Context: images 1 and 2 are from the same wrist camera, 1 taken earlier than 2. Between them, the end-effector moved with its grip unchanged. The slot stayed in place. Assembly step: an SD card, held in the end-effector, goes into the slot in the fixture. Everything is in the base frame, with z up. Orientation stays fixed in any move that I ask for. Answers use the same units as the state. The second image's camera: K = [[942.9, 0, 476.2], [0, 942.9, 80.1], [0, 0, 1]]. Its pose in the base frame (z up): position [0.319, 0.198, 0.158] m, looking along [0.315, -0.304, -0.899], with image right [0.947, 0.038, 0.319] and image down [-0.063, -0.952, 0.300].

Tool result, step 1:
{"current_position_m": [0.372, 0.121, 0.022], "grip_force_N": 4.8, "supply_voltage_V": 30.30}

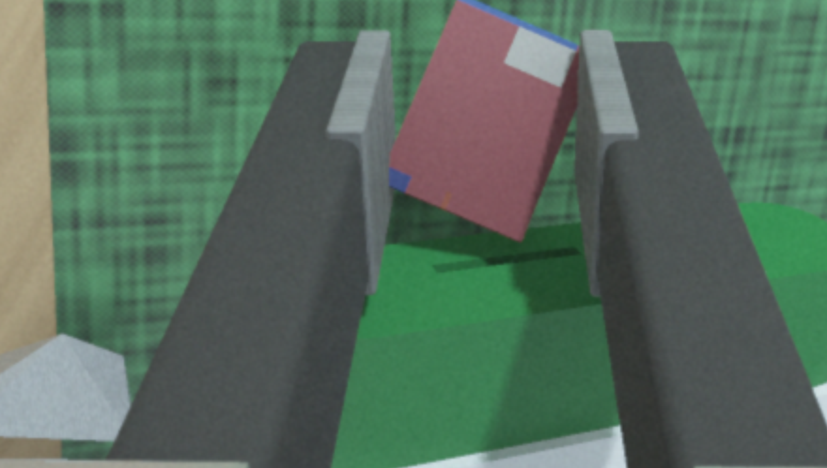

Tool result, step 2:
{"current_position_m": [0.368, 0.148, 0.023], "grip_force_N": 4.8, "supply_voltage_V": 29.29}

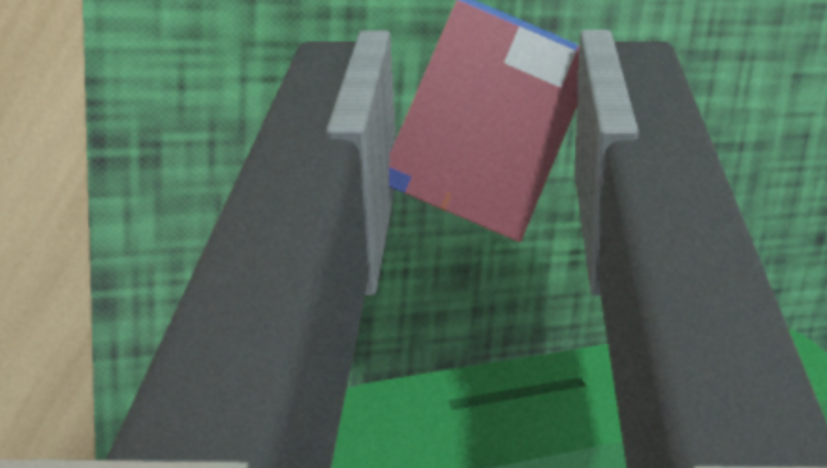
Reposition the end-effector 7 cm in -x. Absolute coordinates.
[0.298, 0.148, 0.023]
